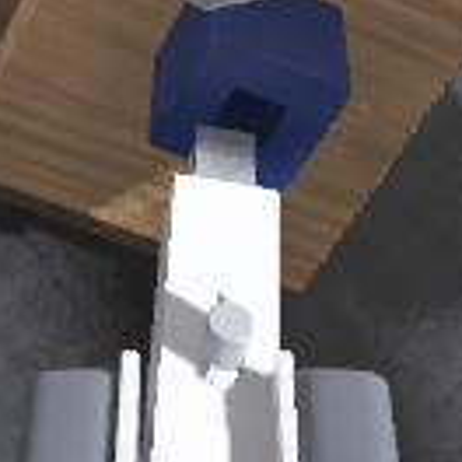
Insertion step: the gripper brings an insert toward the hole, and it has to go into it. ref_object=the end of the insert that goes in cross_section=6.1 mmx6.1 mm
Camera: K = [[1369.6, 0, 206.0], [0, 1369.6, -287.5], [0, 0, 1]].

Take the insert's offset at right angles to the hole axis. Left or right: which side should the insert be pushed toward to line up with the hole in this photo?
right
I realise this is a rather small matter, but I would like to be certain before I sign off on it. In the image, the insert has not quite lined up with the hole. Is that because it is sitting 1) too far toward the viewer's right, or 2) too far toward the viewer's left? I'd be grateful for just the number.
2
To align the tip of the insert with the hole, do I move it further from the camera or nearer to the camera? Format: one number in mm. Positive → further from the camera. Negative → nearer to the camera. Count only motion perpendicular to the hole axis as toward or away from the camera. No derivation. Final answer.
-1
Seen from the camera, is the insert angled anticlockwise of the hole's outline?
Yes
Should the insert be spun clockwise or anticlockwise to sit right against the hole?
clockwise
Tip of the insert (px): x=221, y=150
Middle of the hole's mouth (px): x=248, y=118
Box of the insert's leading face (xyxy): [187, 123, 255, 177]
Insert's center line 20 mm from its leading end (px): x=214, y=303
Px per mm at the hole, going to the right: 9.4
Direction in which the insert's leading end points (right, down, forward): [0.04, -0.41, 0.91]
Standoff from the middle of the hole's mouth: 3 mm
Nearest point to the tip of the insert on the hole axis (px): x=249, y=140
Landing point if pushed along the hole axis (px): x=221, y=128
